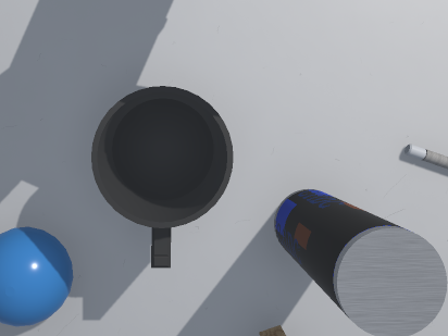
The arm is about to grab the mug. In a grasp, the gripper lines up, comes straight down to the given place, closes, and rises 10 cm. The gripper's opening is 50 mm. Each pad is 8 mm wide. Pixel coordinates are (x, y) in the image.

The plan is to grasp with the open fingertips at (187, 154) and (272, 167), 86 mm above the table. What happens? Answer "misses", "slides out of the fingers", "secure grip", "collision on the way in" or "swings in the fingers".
misses
